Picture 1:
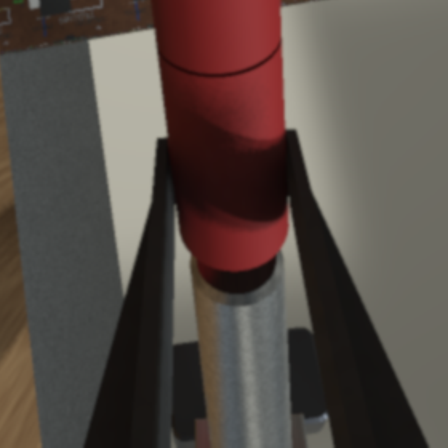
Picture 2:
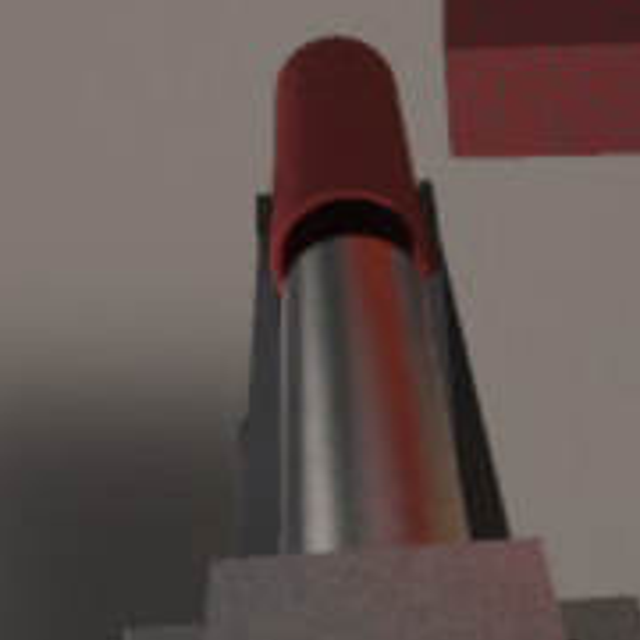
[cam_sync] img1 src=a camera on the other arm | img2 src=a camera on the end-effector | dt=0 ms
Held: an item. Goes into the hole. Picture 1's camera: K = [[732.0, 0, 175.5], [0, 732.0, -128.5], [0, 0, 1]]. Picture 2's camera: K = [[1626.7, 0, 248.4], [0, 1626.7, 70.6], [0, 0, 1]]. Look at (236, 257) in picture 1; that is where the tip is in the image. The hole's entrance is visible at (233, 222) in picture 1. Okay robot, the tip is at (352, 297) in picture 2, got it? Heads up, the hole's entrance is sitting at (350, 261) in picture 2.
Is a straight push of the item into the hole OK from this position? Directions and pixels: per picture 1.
No. Shift the item 1.5 mm away from the viewer. Then guide it straight in.
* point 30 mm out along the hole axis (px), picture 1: (241, 320)
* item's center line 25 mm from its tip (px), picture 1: (242, 336)
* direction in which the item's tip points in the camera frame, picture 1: [-0.09, -0.91, -0.40]
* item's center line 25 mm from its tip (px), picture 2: (360, 387)
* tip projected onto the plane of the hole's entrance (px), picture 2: (350, 271)
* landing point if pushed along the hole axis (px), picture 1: (233, 228)
